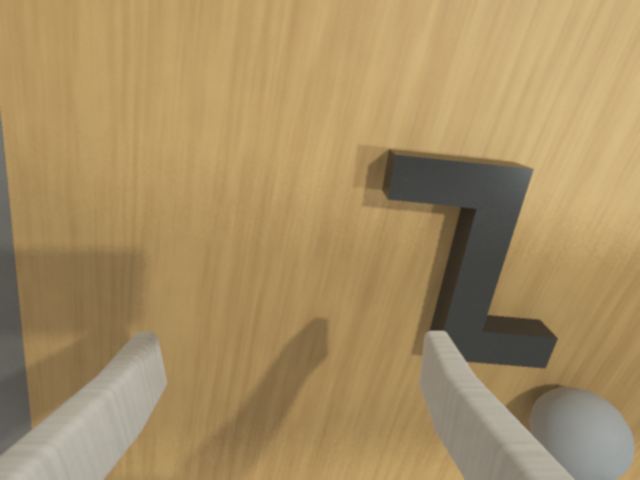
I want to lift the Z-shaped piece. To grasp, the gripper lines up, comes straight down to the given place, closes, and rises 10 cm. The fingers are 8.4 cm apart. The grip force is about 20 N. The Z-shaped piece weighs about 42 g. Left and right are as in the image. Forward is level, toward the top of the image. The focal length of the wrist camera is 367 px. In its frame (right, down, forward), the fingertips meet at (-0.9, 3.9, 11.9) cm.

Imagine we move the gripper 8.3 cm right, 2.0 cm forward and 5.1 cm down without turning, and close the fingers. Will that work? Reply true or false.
true
